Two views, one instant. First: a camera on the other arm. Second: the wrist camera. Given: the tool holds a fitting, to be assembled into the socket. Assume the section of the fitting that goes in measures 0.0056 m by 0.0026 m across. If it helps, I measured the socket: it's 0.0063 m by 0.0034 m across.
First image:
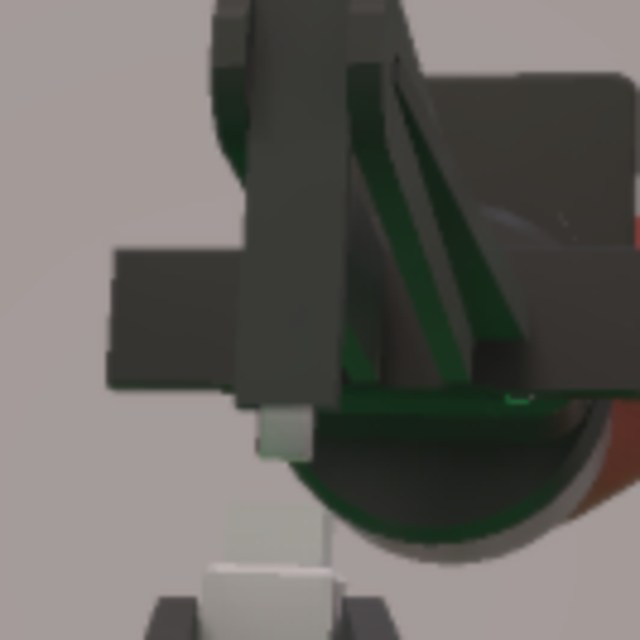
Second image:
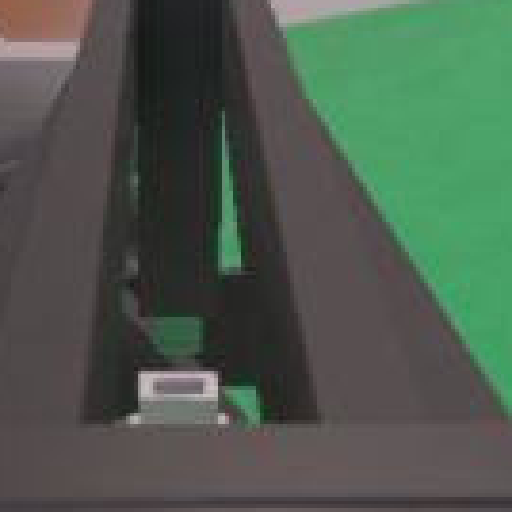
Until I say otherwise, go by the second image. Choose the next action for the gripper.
It's lined up and straight, so guide it straight in.
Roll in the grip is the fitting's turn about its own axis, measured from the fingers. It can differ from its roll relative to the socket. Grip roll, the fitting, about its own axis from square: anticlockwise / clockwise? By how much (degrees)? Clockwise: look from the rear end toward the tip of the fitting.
Can't tell exactly from this view: somewhere between 14.0° clockwise and 25.0° anticlockwise. A closer look or another angle would help.
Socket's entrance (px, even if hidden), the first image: (281, 508)
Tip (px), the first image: (283, 458)
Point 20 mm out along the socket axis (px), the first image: (291, 310)
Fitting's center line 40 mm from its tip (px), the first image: (304, 70)
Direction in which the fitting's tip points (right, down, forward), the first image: [-0.06, 0.99, -0.12]
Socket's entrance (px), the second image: (178, 385)
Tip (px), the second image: (178, 348)
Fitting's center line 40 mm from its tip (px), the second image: (178, 33)
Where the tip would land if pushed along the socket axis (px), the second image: (178, 385)
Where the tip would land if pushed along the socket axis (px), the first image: (281, 508)
